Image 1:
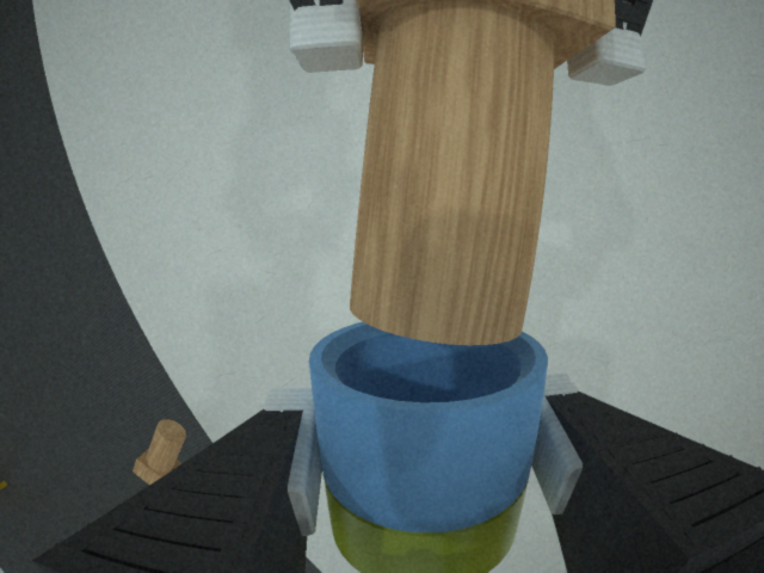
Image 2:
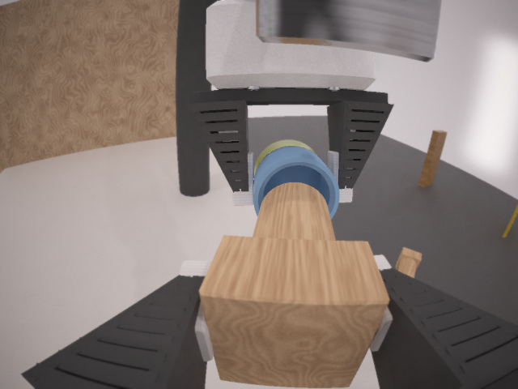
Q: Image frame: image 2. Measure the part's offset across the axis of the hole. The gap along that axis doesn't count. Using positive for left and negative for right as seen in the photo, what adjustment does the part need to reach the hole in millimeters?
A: -3 mm

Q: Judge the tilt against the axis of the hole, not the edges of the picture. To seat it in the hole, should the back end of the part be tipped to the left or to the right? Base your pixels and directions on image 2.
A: right

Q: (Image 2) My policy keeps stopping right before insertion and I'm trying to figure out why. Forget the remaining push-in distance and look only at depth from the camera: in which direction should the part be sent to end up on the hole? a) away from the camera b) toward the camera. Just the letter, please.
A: b
